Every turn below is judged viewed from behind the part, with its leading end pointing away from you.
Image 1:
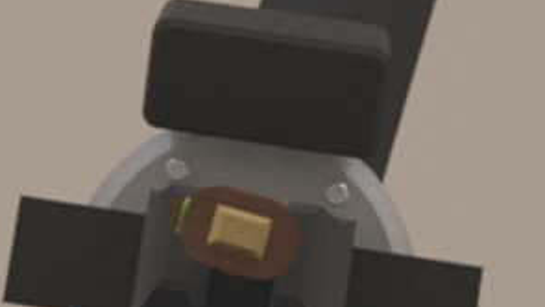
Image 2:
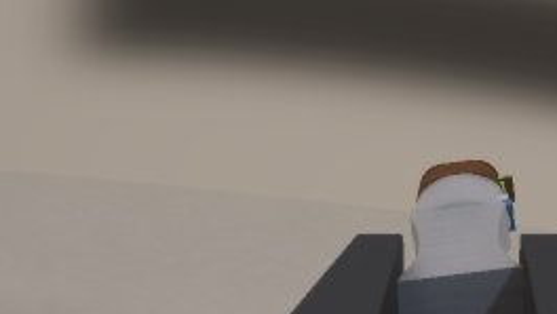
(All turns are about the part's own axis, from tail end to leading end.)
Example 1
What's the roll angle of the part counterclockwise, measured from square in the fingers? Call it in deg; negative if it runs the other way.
7
